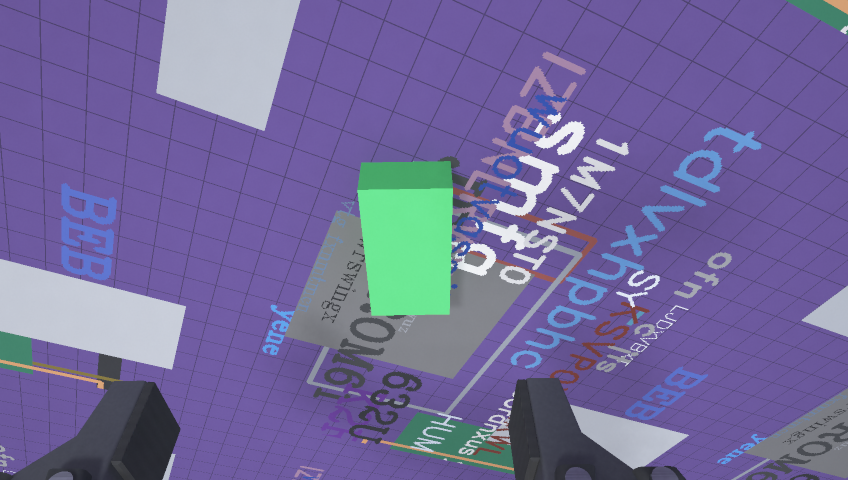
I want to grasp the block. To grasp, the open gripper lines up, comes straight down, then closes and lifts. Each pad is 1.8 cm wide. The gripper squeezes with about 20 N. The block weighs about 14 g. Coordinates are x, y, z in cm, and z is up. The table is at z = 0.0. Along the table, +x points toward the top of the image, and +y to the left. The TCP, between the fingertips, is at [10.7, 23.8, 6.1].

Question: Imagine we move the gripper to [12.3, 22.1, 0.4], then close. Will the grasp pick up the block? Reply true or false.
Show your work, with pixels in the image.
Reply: Open fingertips: [285, 192] and [553, 191]
Their height above the table: 0.4 cm
Way in: clear.
The fingers overlap it by 0.9 cm from their tips.
Width at the pads: 2.5 cm
Once gripped, the pads press on it head-on.
Weight: about 14 g
Center of mass: [408, 243], 1.8 cm horizontally from the middle of where it's gripped
The pads can hold that.
Answer: true
